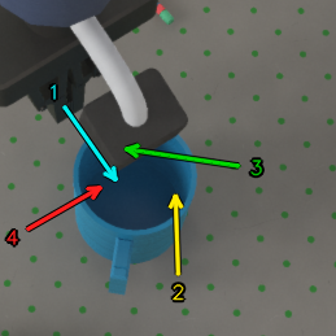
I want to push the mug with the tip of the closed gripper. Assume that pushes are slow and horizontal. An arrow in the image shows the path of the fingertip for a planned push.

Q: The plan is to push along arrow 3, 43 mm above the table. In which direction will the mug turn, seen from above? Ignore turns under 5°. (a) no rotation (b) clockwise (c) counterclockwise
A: c
